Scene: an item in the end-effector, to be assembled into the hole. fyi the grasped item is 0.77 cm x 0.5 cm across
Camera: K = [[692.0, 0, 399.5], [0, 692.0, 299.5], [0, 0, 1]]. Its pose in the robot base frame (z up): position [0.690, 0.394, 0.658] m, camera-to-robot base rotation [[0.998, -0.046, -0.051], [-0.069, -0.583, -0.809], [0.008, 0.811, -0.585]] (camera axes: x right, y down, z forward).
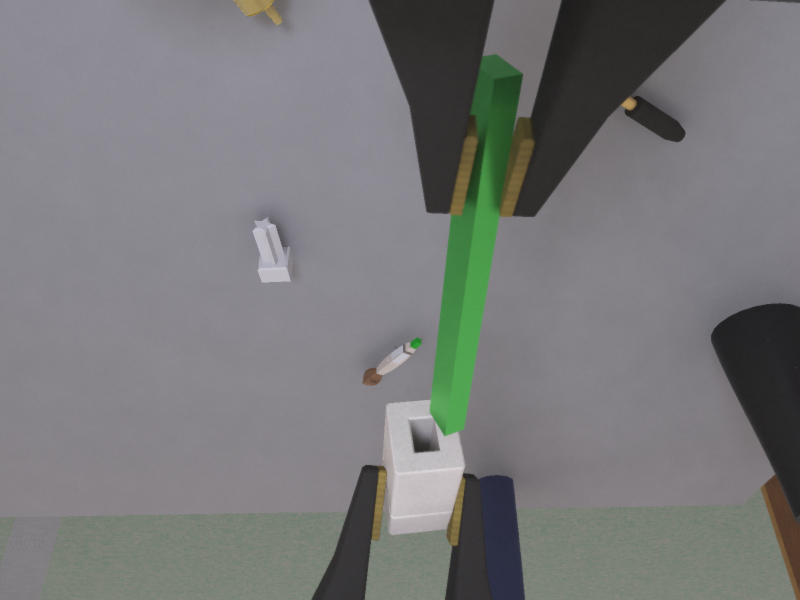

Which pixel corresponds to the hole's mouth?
(424, 433)
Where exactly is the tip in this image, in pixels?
(446, 420)
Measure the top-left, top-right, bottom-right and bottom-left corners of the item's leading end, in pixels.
(429, 411), (448, 405), (463, 429), (444, 436)
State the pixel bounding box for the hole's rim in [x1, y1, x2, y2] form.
[409, 416, 440, 451]
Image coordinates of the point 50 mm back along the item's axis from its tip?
(469, 251)
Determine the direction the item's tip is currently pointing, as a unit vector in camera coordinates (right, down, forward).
[-0.04, 0.74, 0.67]
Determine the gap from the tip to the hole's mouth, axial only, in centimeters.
0.6 cm
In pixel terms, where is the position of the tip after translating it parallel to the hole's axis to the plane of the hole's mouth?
(443, 433)
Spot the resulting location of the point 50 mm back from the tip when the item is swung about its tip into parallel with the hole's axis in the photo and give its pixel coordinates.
(475, 279)
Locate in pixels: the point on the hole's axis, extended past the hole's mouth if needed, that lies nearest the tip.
(426, 420)
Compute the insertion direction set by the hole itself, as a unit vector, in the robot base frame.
[-0.12, -0.99, 0.07]
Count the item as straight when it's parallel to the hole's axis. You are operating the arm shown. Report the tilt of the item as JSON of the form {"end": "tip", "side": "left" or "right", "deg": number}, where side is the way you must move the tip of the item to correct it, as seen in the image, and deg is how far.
{"end": "tip", "side": "left", "deg": 2}
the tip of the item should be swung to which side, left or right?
left
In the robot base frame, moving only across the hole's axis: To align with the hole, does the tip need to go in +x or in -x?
-x
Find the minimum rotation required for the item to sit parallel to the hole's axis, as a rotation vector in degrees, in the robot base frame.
[8, -1, 0]
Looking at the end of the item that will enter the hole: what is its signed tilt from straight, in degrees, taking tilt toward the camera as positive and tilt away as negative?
8°
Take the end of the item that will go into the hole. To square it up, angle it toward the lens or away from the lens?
Away from the lens
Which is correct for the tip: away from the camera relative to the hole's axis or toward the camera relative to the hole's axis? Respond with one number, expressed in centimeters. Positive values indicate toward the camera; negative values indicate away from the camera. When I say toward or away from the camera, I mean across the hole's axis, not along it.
-0.1
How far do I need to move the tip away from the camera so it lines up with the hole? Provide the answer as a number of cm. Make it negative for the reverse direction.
-0.1
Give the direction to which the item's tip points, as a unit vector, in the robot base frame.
[-0.11, -0.97, 0.21]
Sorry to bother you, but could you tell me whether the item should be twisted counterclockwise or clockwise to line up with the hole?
Clockwise
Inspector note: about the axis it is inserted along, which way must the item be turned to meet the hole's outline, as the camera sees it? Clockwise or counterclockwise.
clockwise
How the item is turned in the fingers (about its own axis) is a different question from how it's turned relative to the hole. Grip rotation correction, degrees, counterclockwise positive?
-24°
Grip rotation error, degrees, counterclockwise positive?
+24°
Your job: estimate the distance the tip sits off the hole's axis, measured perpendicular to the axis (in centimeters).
0.5 cm
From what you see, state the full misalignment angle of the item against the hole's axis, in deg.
8 degrees
